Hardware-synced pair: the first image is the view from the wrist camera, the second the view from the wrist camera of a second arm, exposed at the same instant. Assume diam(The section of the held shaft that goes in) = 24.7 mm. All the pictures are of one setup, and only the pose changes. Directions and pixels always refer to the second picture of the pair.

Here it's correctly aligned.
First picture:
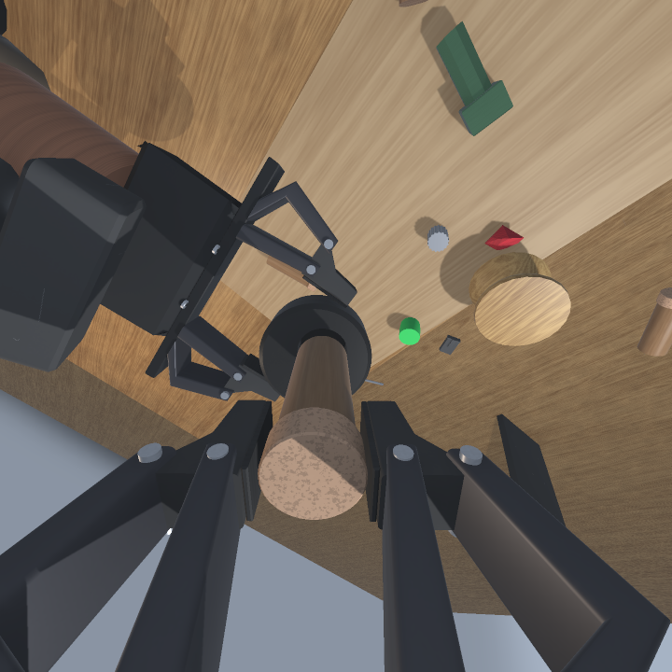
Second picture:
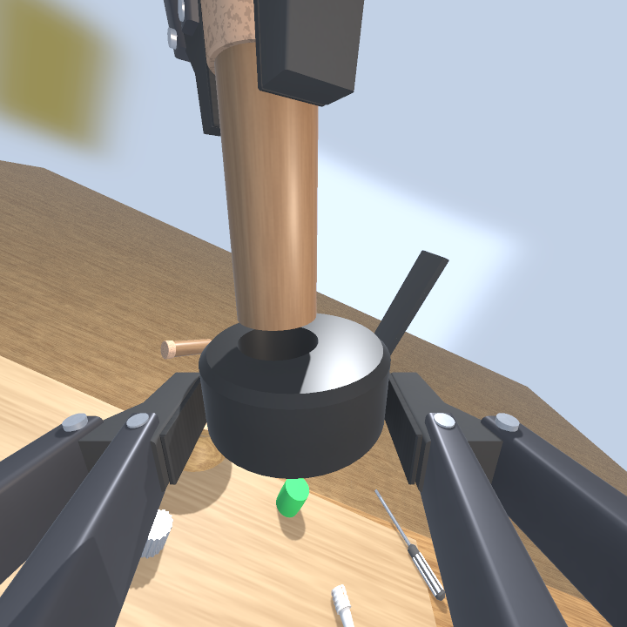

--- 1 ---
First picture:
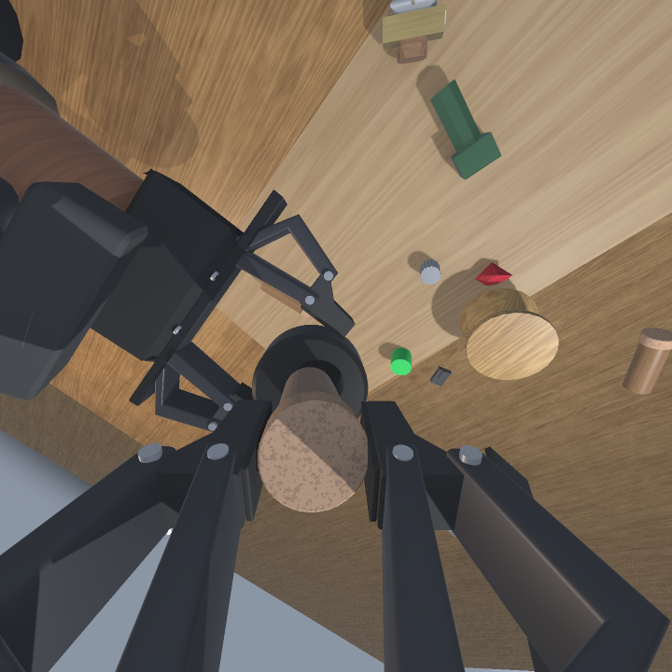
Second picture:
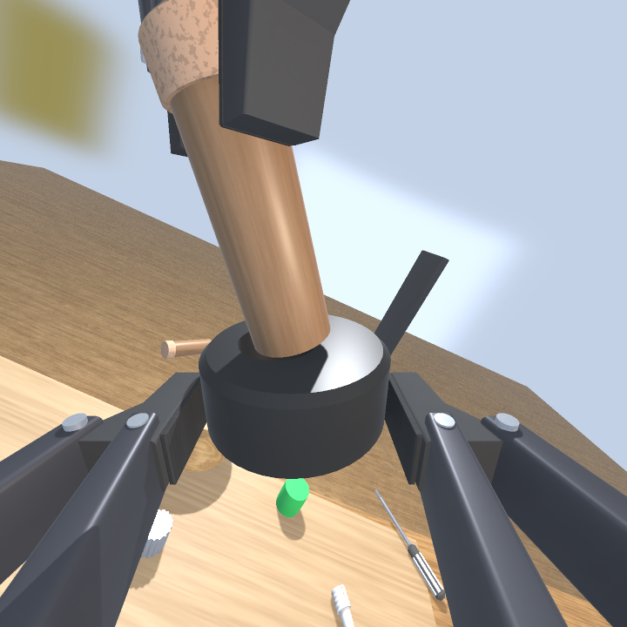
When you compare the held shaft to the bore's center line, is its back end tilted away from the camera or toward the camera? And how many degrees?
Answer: 3.6 degrees toward
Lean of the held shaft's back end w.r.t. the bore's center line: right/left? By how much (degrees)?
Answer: 12.8 degrees left
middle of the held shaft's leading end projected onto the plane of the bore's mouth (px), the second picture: [292, 342]

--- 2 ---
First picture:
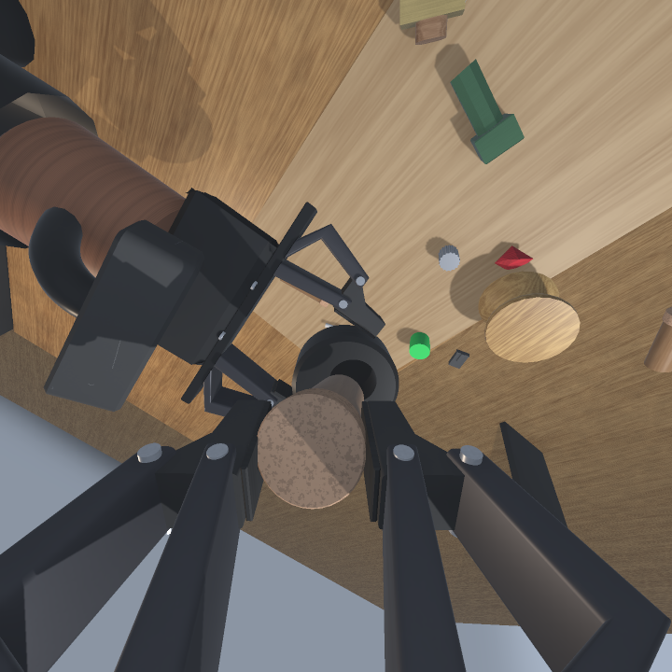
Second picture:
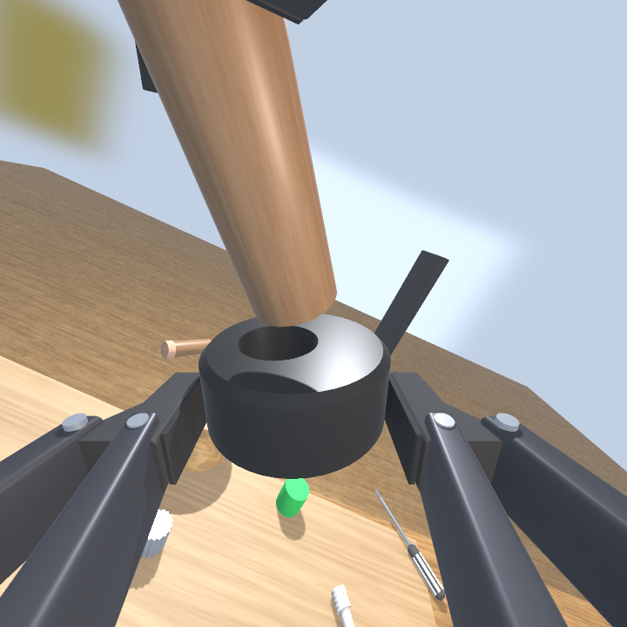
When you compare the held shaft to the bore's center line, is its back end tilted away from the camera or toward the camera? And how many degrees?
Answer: 17.2 degrees toward
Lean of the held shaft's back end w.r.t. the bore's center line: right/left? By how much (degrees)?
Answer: 14.0 degrees left
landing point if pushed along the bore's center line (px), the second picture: [295, 348]

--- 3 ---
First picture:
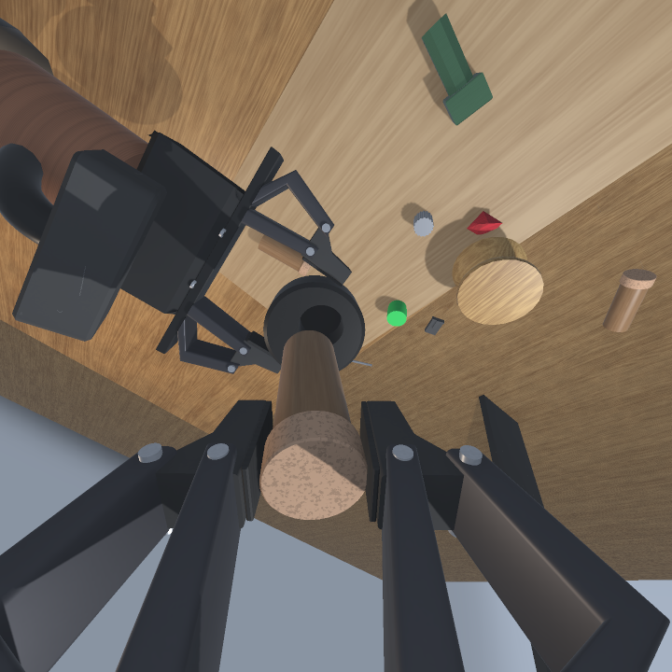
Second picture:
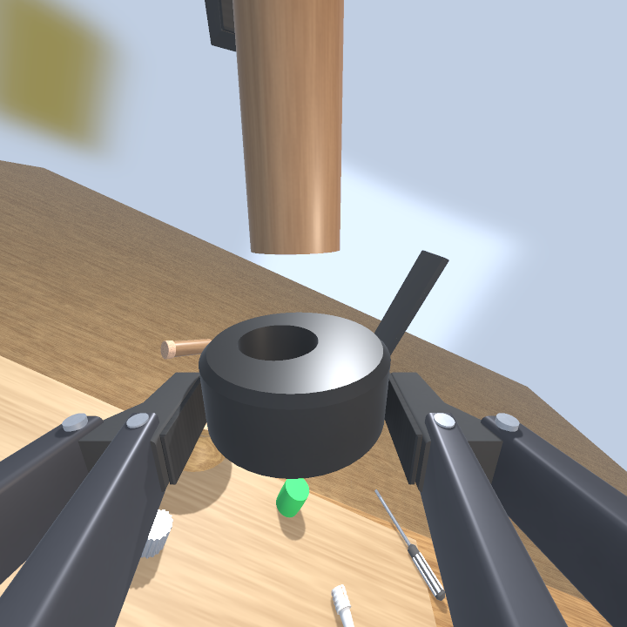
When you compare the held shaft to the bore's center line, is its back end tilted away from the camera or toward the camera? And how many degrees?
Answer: 2.8 degrees away
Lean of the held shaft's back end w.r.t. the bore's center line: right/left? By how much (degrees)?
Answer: 0.6 degrees left
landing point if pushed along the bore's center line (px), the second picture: [297, 345]

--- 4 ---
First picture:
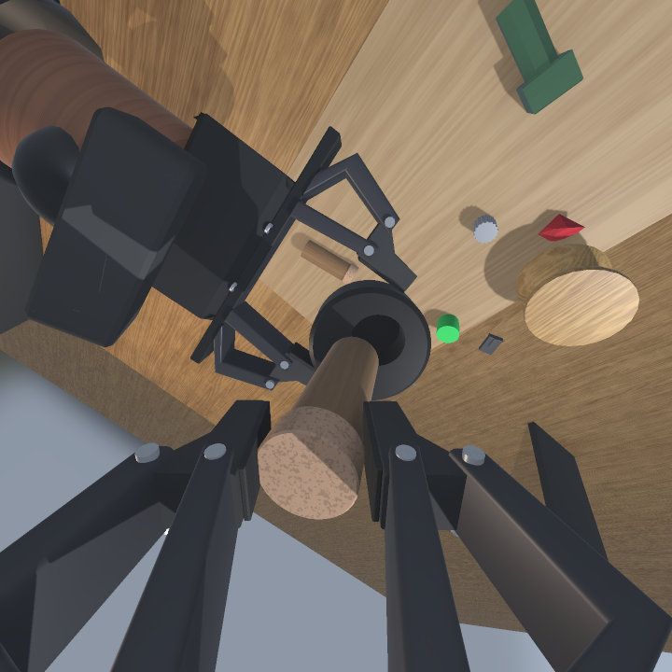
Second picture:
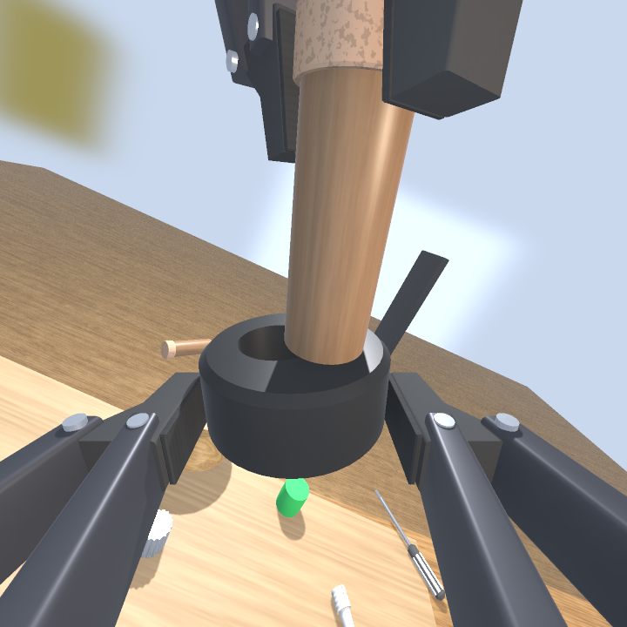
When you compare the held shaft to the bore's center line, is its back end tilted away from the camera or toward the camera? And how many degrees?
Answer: 7.6 degrees toward
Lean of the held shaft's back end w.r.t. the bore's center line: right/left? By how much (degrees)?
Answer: 5.1 degrees right
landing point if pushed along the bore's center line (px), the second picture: [323, 345]
